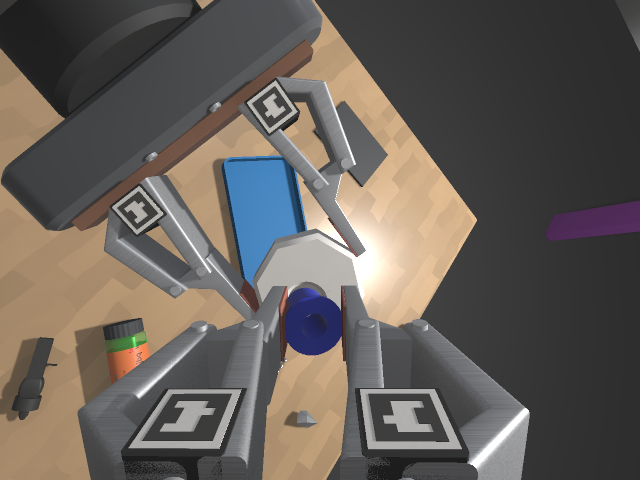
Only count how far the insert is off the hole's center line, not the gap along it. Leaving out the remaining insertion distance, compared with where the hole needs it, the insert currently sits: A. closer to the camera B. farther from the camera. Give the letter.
A
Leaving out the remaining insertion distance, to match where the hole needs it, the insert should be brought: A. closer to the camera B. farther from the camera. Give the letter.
B
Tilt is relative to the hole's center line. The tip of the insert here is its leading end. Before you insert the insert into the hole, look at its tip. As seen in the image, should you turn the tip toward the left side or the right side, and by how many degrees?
The right side, 8 degrees
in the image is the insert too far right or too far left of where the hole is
too far left
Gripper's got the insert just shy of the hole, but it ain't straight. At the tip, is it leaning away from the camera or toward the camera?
Away
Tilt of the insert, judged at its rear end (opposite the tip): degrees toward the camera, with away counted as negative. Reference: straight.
3°
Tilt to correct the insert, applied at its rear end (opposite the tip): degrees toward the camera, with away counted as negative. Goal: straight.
-3°
